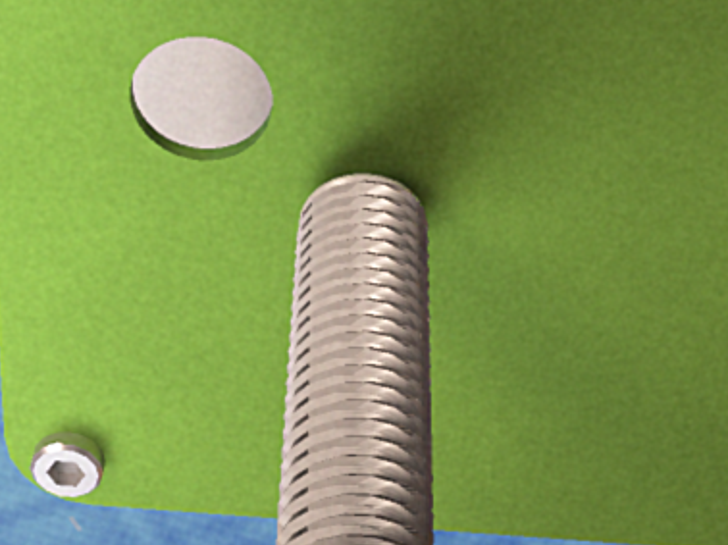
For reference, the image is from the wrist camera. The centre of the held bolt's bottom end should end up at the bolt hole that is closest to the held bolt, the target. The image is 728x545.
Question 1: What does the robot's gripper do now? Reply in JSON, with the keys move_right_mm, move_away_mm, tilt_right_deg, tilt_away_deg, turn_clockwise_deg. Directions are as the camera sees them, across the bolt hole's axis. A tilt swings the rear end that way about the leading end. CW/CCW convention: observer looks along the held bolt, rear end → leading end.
{"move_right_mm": -12.8, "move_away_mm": -8.1, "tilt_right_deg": 0, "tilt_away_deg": -4, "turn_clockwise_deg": 0}
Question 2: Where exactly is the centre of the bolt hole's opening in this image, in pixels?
(201, 100)
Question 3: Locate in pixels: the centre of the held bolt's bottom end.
(363, 222)
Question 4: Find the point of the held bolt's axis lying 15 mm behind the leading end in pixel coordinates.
(359, 360)
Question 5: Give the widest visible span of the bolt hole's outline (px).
144
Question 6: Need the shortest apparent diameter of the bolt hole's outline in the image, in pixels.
121
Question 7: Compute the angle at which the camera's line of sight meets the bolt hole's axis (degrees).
32
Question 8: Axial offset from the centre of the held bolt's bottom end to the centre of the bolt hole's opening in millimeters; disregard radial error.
1.8 mm
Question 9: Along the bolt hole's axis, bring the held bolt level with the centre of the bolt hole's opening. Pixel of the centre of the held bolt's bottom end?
(363, 208)
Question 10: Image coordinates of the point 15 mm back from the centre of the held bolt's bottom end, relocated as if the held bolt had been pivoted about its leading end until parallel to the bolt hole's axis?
(359, 348)
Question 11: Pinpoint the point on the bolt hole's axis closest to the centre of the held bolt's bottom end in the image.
(199, 113)
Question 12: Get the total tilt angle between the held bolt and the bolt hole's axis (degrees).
4
